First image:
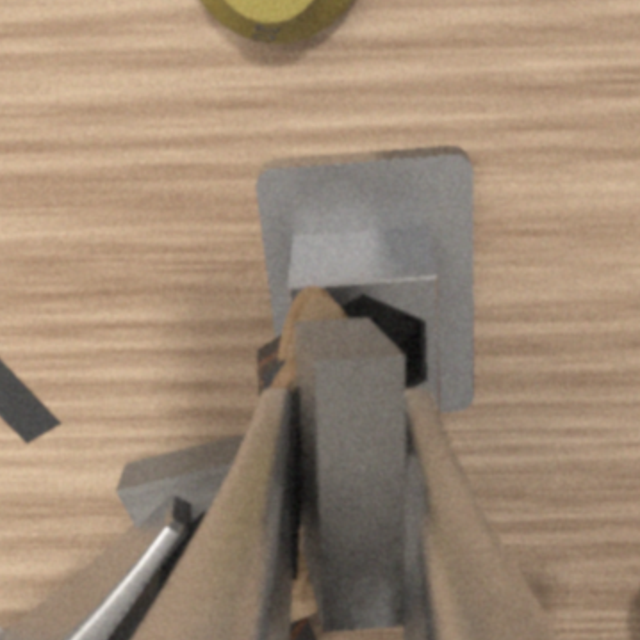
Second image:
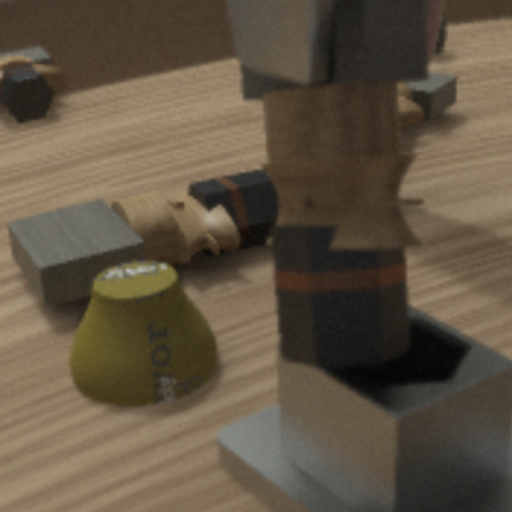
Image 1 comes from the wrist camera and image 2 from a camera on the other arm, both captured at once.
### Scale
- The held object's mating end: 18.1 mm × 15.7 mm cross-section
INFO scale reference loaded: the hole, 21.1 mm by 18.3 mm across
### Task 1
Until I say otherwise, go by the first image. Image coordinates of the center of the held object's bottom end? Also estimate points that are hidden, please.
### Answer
(305, 373)
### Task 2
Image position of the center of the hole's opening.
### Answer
(367, 354)
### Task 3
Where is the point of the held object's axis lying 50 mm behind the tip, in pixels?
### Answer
(348, 468)
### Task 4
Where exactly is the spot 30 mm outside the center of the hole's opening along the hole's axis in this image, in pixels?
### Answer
(370, 461)
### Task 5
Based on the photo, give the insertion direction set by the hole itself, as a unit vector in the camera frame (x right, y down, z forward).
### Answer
[0.02, -0.55, 0.83]
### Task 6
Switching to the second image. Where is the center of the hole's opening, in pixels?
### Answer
(396, 350)
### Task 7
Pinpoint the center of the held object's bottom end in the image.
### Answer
(345, 355)
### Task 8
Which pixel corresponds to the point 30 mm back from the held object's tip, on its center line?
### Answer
(332, 141)
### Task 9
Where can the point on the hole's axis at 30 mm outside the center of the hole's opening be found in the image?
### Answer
(402, 158)
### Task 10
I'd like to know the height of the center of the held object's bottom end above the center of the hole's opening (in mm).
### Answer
3 mm
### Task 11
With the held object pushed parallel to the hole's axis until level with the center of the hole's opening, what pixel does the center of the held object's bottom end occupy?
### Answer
(345, 375)
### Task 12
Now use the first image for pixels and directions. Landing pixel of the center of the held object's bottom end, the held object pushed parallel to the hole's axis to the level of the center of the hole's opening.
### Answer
(305, 363)
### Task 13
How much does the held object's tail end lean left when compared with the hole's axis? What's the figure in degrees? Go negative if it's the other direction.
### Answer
-8
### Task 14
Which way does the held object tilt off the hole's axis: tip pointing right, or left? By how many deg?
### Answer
Left, 8°
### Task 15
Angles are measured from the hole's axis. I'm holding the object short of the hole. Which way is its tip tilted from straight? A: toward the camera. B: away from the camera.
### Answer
B
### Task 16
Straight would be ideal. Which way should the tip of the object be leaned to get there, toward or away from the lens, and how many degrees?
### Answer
Toward the lens, 18°
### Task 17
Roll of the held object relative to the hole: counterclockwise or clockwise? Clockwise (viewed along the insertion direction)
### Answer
Clockwise
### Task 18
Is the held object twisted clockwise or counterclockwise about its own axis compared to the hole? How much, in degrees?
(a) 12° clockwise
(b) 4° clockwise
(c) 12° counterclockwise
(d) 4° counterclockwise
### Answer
b
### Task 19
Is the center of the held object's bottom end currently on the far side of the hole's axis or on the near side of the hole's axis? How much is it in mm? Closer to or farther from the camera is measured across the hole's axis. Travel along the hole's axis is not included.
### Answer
Far side, 2 mm
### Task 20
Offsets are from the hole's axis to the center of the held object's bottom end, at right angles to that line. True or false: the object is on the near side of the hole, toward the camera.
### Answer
False
